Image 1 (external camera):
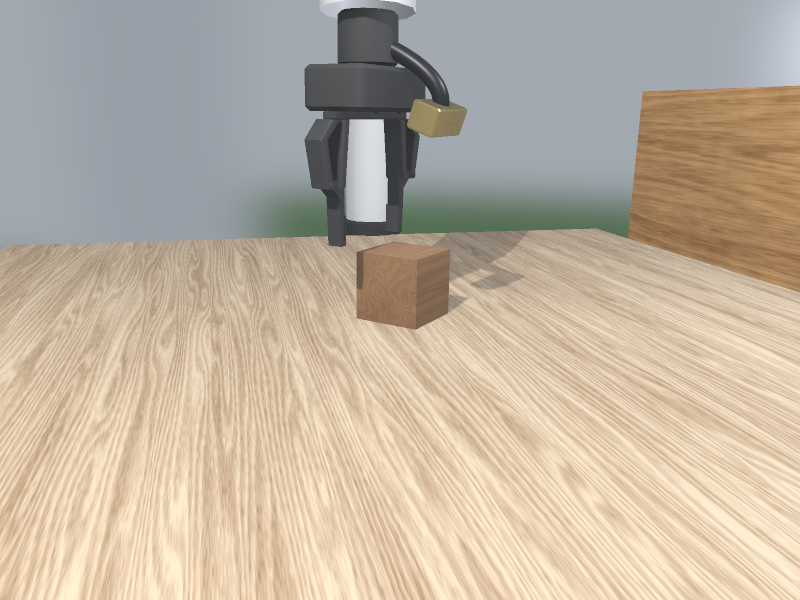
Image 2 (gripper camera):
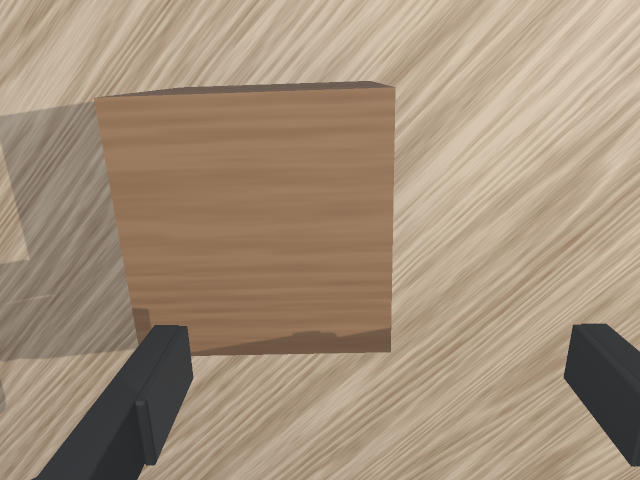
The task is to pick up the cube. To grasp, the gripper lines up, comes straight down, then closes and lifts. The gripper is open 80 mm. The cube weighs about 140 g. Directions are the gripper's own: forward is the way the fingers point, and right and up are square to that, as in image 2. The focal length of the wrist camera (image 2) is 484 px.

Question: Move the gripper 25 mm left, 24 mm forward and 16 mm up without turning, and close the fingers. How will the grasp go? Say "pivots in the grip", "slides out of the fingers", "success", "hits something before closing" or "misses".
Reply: success
